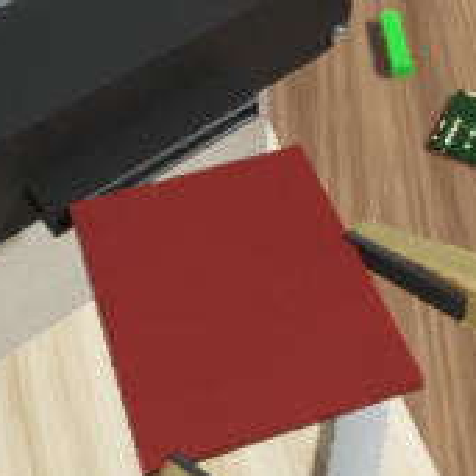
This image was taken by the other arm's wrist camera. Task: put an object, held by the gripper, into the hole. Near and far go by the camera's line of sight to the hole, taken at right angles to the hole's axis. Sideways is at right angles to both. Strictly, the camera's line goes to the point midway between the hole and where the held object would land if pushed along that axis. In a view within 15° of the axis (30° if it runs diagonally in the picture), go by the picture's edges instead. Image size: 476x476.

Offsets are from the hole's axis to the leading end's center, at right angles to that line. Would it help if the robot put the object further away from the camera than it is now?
Yes
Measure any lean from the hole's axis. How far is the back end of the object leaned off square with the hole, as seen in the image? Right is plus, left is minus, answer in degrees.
-17°
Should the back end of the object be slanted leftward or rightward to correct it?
It should be slanted rightward.
